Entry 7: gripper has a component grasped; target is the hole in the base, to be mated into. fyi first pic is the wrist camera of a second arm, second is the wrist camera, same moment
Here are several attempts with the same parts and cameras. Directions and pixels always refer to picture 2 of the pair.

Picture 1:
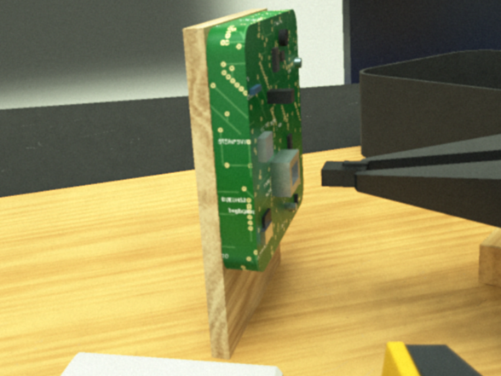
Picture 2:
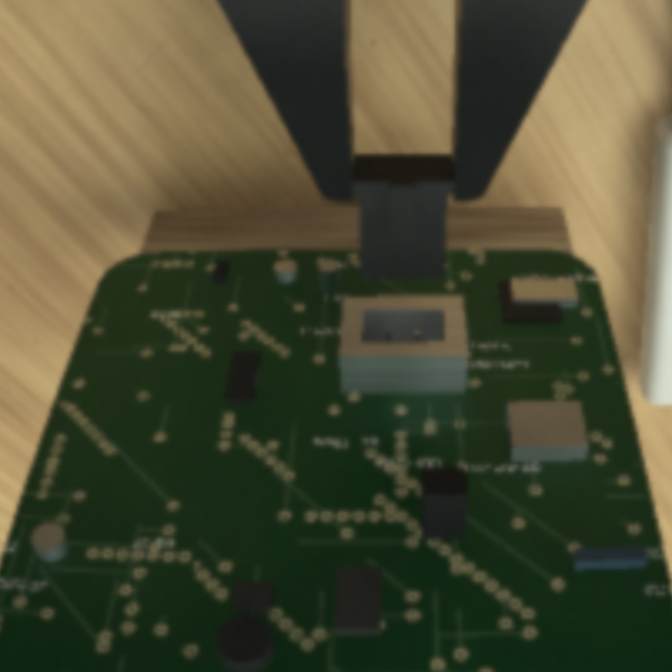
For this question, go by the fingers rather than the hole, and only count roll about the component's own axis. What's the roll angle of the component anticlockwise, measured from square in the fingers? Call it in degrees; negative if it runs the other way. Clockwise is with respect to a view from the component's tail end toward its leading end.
0

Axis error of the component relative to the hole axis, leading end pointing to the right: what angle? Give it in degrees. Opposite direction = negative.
0

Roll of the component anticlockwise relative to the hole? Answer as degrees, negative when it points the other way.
0

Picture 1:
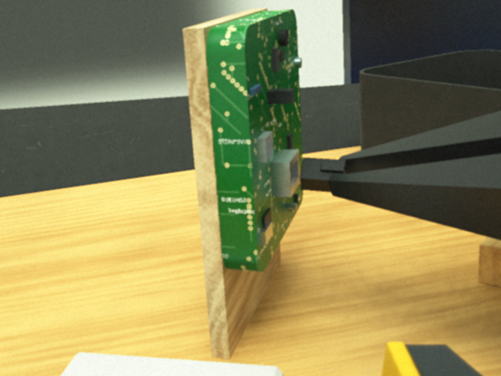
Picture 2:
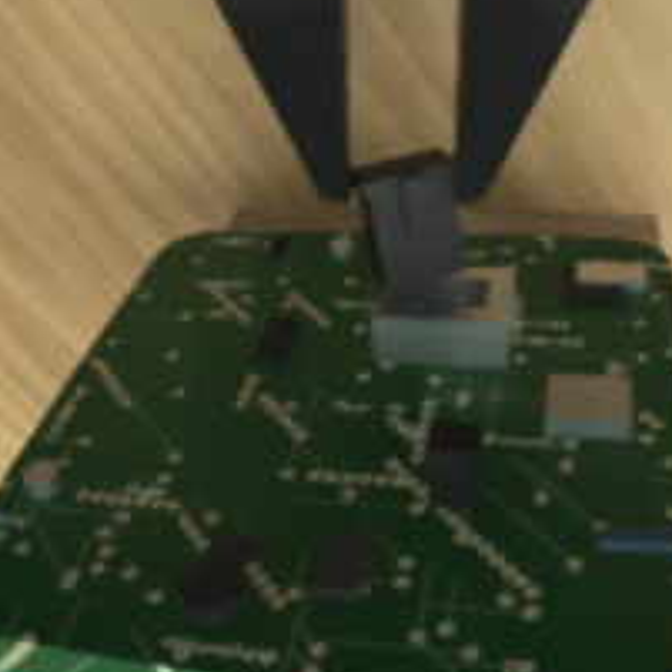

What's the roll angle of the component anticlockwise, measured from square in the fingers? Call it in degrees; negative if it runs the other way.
18

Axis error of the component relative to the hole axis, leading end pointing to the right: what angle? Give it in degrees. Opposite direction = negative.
4

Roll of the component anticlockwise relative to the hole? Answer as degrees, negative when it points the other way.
28

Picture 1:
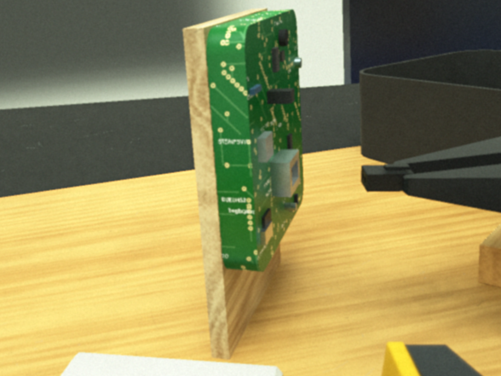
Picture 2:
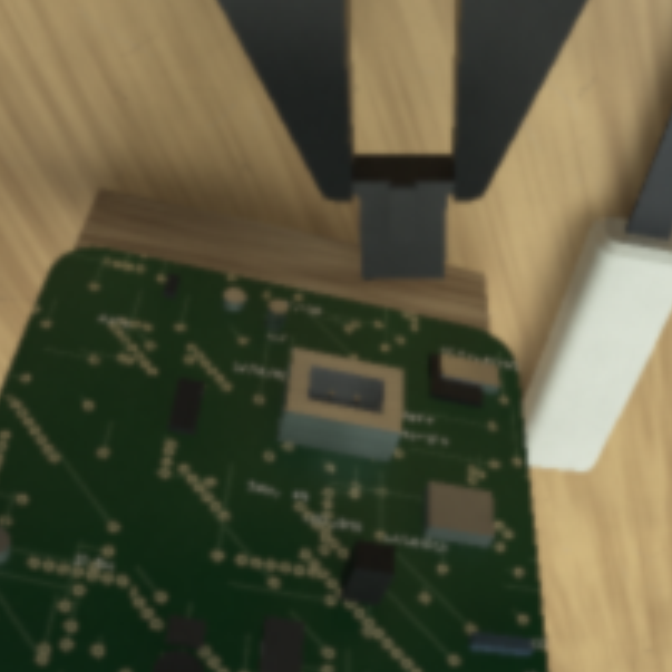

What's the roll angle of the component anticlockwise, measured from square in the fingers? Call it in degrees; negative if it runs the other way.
0

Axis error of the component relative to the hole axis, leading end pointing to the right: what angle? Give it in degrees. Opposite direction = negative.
17

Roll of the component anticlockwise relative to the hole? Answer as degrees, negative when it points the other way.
0

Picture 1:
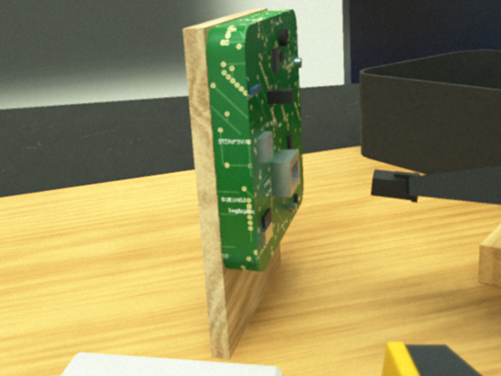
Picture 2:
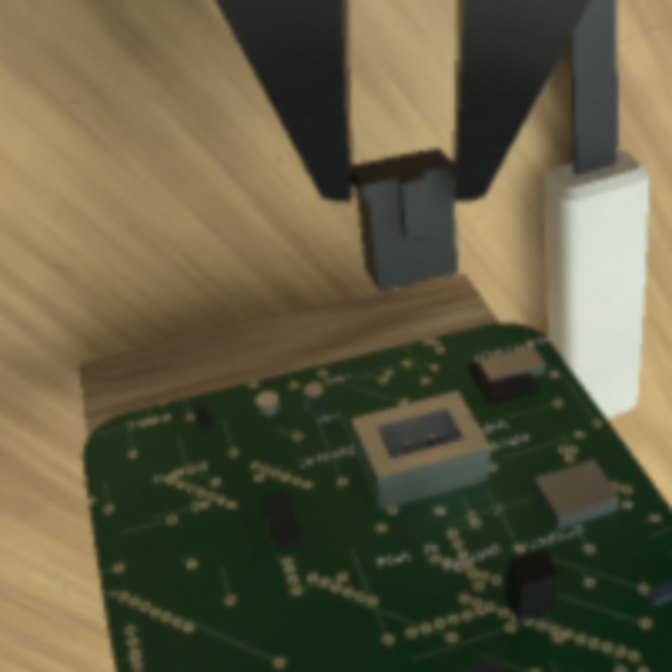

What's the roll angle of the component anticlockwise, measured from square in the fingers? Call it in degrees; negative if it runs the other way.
18

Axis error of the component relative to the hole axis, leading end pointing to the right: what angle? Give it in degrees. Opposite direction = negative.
3

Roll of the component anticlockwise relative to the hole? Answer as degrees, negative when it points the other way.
-1

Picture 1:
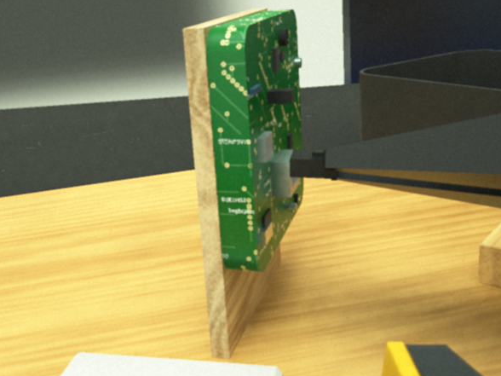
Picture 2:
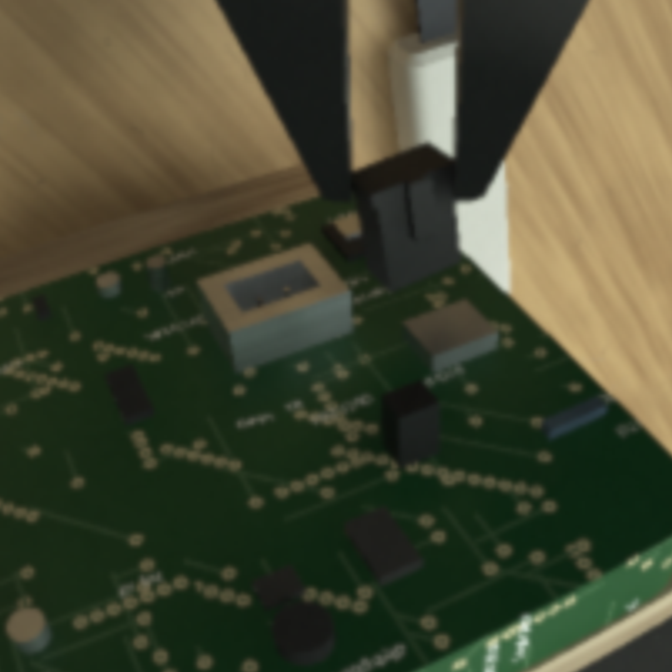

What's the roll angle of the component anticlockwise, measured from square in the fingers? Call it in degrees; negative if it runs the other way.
30

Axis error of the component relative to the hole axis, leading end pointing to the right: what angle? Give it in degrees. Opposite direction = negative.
6

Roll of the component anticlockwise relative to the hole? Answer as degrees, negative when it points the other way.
2

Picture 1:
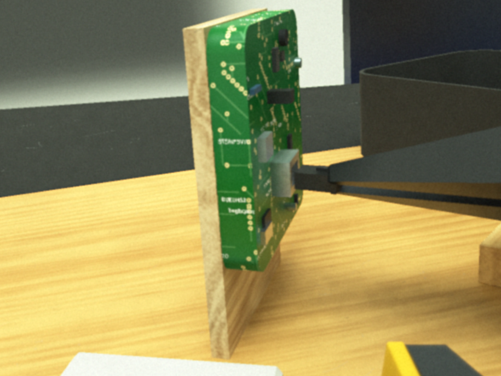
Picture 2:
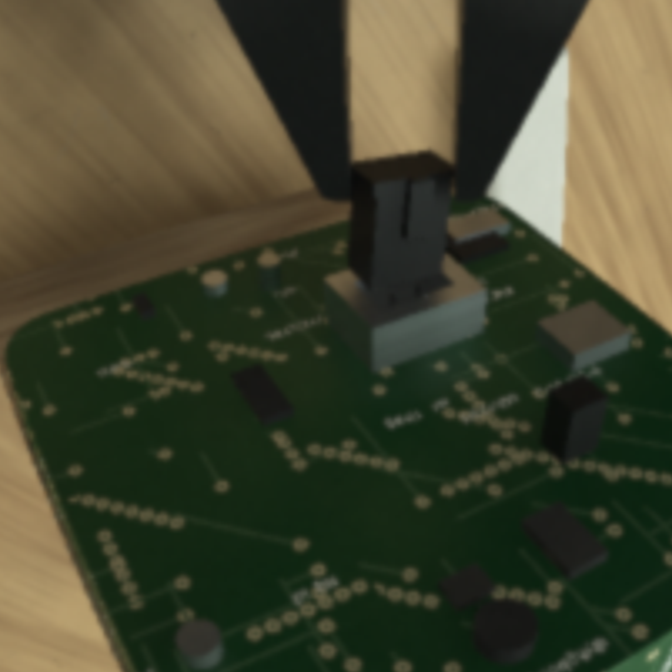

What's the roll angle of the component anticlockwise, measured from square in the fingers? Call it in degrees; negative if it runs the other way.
31

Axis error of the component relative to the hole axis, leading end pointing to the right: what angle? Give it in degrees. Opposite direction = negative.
-3

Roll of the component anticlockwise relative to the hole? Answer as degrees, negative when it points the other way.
0
